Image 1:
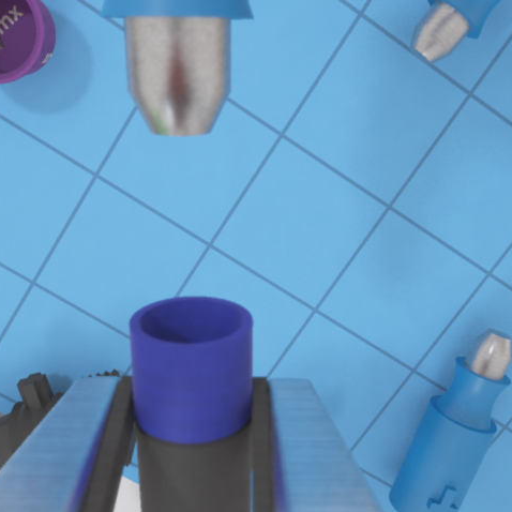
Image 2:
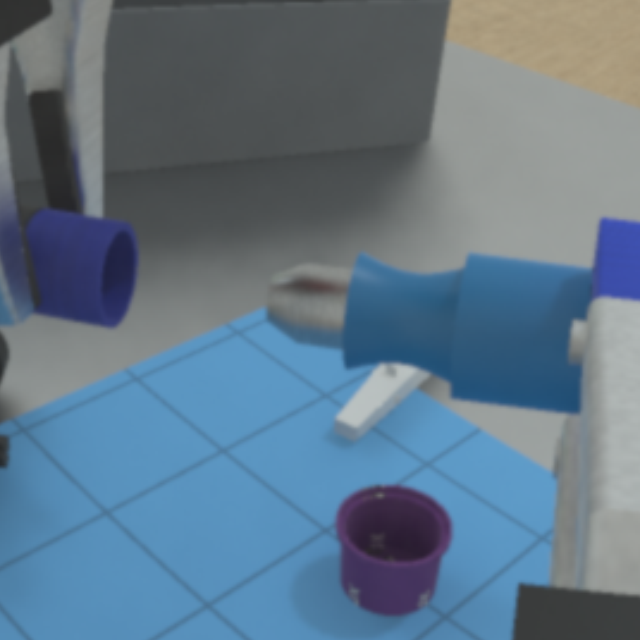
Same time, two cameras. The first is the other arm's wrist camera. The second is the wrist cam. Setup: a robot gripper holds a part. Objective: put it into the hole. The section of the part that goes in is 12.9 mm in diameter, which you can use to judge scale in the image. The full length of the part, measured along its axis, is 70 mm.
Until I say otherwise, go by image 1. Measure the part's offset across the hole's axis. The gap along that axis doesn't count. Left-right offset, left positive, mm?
0.7 mm
